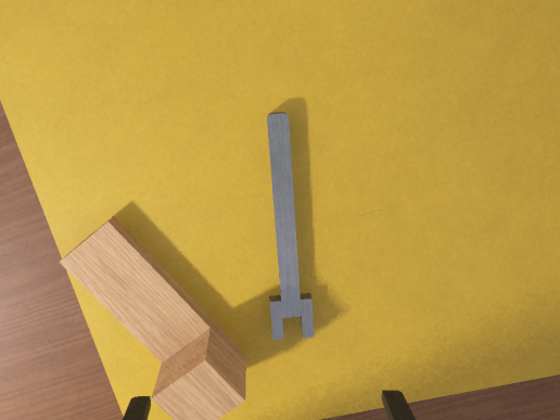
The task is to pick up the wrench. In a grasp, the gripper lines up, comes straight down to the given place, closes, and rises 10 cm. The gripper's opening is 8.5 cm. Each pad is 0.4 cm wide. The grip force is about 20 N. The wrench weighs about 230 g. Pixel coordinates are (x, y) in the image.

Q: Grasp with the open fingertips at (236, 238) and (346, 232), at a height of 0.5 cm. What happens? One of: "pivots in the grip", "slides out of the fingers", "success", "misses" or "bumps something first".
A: success
